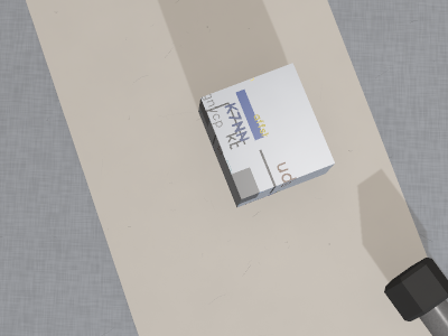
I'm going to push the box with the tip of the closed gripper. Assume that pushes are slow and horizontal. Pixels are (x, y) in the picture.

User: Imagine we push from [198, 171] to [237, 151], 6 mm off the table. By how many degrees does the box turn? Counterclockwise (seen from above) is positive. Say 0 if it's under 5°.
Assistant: 0

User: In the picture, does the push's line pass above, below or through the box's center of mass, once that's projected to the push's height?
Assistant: Through it

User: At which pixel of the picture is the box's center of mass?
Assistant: [264, 136]
